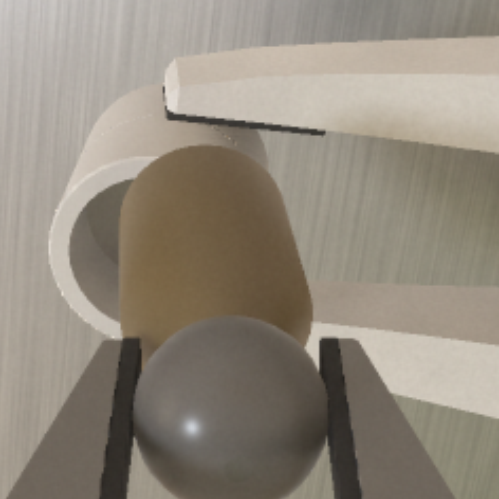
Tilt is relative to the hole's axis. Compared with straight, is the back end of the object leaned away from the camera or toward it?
Toward the camera
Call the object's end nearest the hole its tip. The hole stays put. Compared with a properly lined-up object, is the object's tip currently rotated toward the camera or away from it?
The tip is rotated 2° away from the camera.
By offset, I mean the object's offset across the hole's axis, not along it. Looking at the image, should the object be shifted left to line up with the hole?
Yes
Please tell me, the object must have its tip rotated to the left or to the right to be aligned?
To the right.
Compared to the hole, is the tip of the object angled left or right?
Left.
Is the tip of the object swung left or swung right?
It's swung left.
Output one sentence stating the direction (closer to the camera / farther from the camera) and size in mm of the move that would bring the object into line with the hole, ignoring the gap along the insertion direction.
Move it 11 mm farther from the camera.
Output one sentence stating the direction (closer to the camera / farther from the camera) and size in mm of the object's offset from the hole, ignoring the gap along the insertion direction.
The object is 11 mm closer to the camera.
